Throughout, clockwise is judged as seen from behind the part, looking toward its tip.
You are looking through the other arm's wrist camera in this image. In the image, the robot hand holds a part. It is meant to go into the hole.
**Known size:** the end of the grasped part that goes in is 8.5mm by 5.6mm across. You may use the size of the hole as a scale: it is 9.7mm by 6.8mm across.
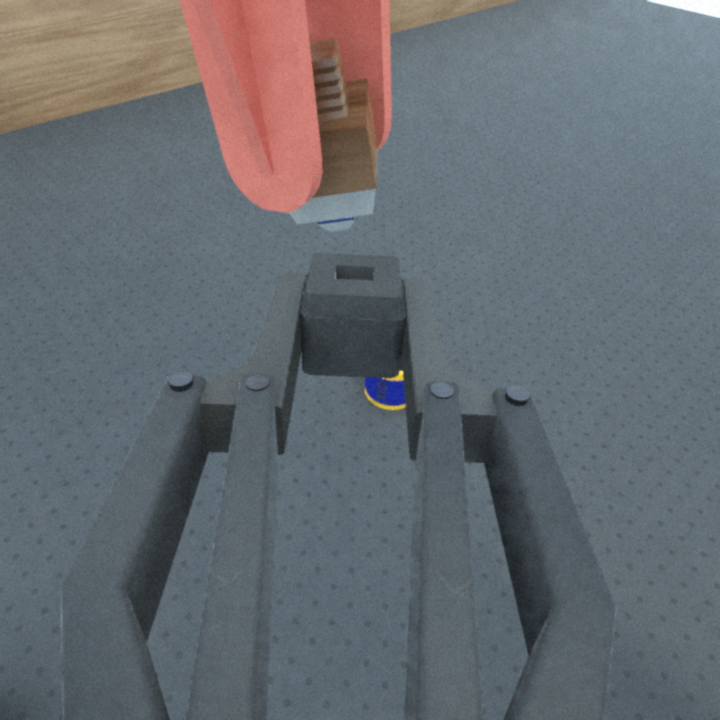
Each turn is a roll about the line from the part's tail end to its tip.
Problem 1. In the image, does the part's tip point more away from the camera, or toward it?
Away
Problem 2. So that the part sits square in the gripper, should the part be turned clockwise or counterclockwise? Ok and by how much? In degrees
Clockwise, 26.7°
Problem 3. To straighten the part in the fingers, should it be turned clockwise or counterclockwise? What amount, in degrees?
Clockwise, 26.7°
